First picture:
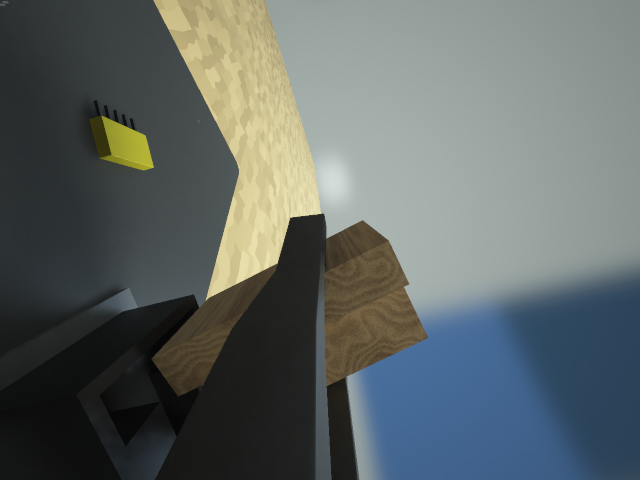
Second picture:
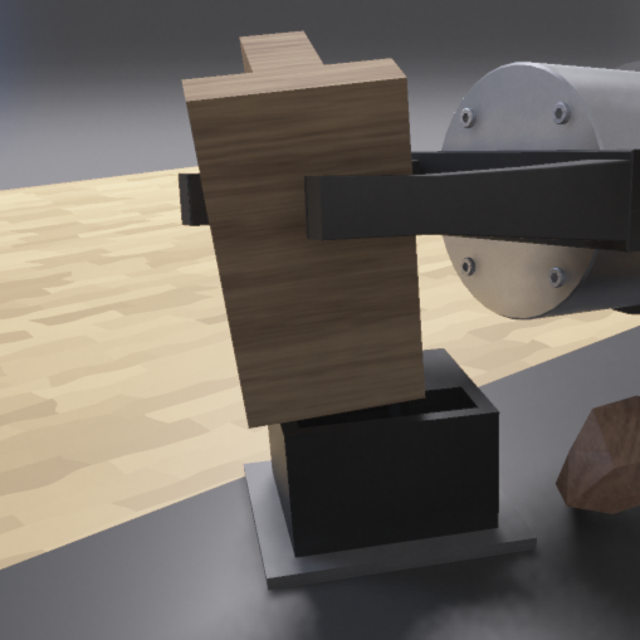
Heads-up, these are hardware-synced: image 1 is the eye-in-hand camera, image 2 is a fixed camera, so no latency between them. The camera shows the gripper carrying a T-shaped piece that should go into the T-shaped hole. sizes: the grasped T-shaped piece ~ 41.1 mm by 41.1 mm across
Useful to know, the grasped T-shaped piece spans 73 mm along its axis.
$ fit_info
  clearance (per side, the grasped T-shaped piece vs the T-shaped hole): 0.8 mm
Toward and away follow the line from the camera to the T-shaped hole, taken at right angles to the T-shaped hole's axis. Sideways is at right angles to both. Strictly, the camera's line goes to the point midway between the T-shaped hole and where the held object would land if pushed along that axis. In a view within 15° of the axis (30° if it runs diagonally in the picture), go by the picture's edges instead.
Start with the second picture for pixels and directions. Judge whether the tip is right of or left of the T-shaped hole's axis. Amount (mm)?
11.8 mm left
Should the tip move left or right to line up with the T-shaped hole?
Right
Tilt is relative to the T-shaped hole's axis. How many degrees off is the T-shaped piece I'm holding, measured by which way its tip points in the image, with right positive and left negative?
2°
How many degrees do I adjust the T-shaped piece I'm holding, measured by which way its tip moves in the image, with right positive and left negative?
-2°
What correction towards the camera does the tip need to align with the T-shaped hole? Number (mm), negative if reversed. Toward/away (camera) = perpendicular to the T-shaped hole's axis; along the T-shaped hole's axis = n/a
-1.9
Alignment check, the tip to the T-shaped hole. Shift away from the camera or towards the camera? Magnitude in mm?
1.9 mm away
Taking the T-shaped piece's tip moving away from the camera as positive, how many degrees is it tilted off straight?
13°
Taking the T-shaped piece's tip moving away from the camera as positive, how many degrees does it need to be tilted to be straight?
-13°
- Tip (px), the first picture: (216, 368)
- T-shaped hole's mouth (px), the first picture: (182, 397)
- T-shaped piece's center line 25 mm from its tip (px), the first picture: (277, 338)
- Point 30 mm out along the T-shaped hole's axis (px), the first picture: (270, 379)
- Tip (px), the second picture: (323, 367)
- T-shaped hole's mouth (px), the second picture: (373, 387)
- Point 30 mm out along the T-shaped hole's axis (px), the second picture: (367, 269)
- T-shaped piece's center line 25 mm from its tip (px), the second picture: (312, 275)
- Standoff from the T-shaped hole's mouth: 6.5 mm
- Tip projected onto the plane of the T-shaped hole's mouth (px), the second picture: (325, 392)
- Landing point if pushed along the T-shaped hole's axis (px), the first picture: (200, 371)
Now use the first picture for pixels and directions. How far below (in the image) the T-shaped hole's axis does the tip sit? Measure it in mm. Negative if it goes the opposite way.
-6.9
